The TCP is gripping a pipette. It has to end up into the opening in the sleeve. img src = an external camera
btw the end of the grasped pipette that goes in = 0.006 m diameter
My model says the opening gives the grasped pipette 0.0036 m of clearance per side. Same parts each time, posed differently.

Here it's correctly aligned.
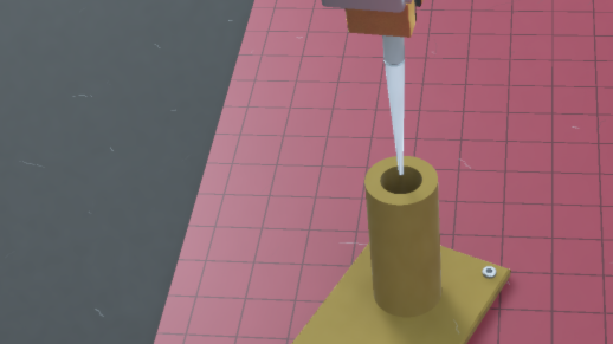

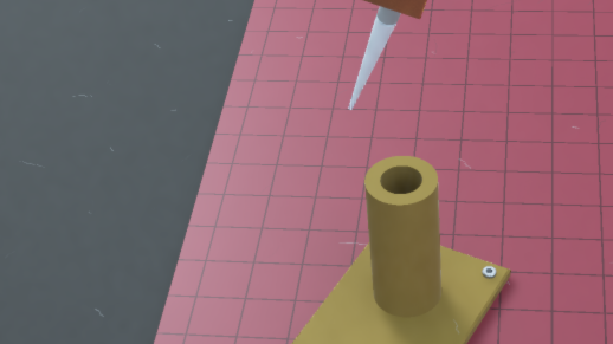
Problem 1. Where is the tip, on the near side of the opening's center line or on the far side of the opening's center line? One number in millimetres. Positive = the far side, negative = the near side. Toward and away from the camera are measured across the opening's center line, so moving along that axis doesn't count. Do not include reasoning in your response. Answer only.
3.7
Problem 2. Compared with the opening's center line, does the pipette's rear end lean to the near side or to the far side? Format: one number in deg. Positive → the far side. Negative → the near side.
-16
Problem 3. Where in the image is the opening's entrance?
(401, 179)

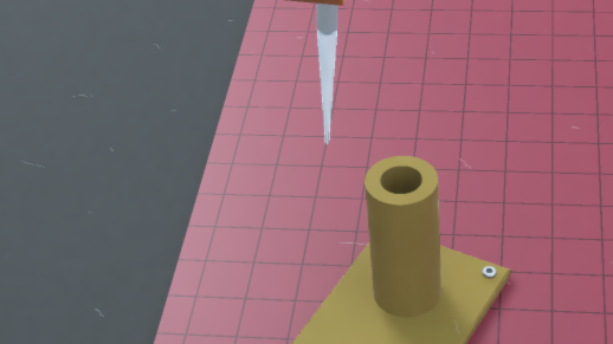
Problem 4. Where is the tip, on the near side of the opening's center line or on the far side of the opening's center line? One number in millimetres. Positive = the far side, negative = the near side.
7.2
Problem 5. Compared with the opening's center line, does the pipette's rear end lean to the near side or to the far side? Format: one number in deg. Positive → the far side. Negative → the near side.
-1
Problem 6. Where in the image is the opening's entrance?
(401, 179)

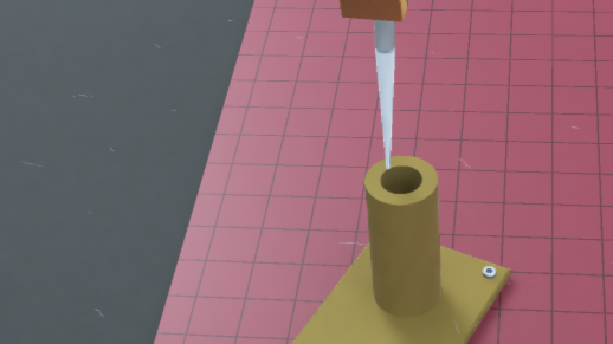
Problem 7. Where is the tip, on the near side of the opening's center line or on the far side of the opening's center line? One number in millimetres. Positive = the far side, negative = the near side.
5.8
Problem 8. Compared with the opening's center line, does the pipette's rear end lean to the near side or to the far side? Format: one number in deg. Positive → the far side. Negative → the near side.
5
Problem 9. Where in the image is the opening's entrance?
(401, 179)

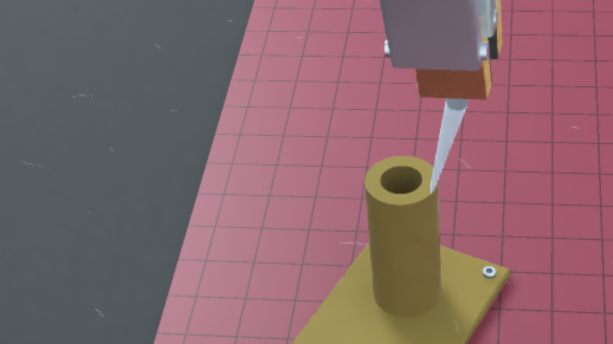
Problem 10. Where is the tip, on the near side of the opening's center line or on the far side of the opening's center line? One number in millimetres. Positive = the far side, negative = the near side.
-12.1
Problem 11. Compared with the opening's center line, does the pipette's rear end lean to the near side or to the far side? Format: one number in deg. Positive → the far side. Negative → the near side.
-14
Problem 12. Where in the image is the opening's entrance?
(401, 179)

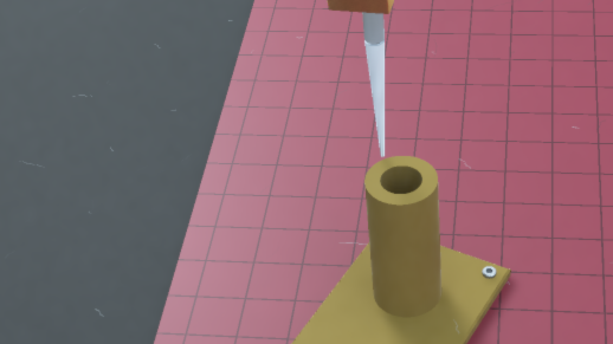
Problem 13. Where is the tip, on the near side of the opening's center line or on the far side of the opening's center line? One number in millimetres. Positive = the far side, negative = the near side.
11.4
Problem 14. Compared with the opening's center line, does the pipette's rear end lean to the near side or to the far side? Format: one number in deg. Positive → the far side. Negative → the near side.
3
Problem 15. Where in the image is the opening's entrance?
(401, 179)
